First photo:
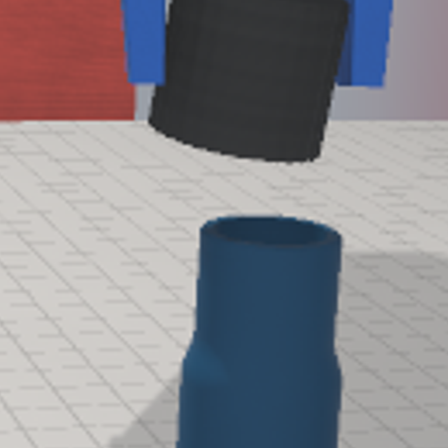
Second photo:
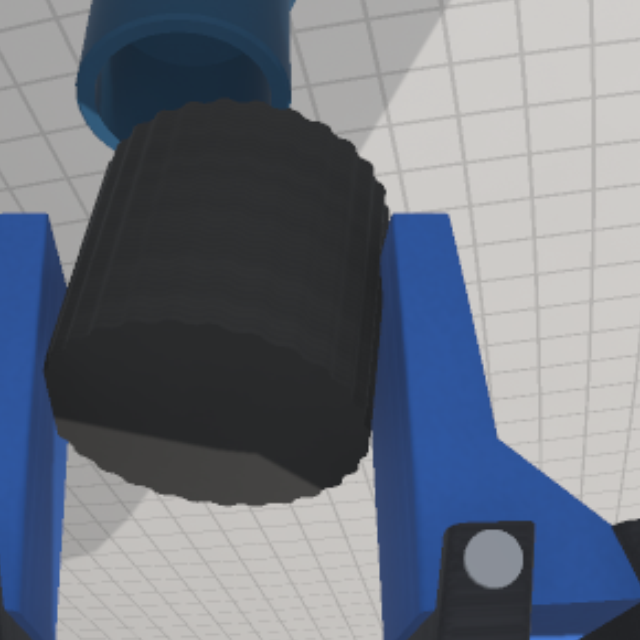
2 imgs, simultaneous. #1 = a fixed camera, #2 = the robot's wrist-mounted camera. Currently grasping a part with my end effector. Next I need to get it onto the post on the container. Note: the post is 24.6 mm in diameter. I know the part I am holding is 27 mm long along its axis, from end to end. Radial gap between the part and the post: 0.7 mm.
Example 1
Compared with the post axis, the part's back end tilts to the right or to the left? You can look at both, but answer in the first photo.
Right
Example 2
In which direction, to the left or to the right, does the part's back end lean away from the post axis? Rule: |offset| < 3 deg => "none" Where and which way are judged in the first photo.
Right
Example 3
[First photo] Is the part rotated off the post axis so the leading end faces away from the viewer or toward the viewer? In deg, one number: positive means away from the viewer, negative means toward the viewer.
1
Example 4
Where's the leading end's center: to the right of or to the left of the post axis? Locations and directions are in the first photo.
Left
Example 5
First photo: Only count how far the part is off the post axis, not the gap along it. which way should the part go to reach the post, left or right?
right
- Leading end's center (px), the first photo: (234, 138)
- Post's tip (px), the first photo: (271, 230)
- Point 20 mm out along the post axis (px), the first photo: (279, 116)
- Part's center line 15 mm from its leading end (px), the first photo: (251, 52)
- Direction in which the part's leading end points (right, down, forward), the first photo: [-0.19, 0.95, 0.24]
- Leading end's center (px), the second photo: (245, 209)
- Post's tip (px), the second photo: (182, 100)
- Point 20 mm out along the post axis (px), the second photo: (171, 235)
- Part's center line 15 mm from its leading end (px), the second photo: (222, 322)
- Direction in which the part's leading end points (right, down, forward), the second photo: [0.17, -0.78, 0.60]
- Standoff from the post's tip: 16 mm
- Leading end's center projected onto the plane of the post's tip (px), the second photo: (248, 105)
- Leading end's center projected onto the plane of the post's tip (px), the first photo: (228, 228)
